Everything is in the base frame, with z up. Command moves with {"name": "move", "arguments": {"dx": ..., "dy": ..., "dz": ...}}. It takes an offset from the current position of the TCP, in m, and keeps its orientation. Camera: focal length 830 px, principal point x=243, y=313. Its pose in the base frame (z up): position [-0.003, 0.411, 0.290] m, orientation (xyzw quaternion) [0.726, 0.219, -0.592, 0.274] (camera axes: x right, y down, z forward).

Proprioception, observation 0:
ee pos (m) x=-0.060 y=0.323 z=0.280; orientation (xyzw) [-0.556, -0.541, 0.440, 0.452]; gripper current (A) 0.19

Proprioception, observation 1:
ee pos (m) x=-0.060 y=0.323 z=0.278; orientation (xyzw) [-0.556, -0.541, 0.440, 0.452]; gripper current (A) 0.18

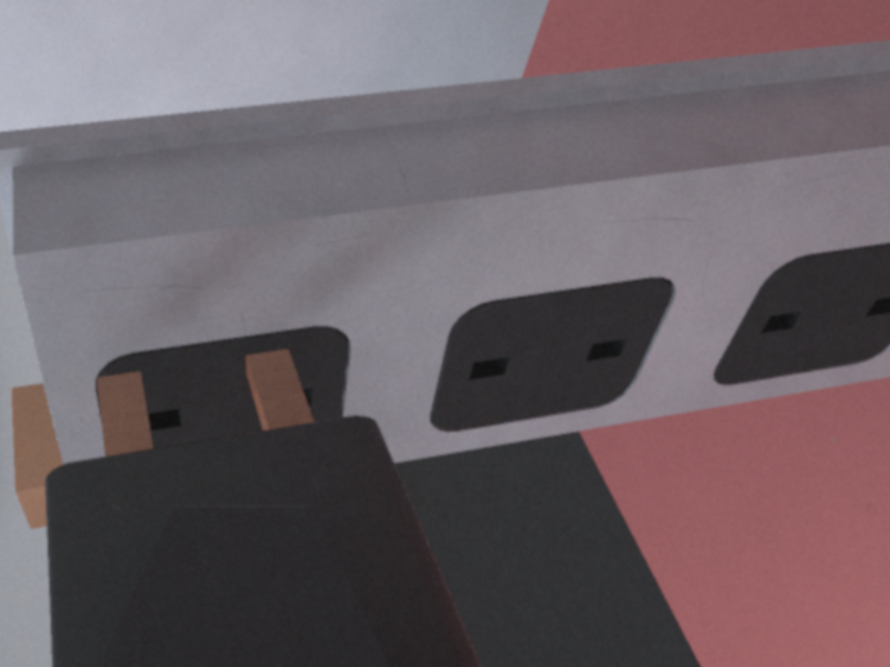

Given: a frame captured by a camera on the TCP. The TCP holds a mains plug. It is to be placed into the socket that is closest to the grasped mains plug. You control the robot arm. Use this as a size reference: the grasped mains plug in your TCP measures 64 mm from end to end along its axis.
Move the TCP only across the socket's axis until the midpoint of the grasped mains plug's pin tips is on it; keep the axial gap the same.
{"name": "move", "arguments": {"dx": 0.000, "dy": -0.014, "dz": -0.005}}

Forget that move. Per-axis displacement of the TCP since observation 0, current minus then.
x=0.000 y=0.000 z=-0.002

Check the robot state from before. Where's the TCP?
x=-0.060 y=0.323 z=0.278
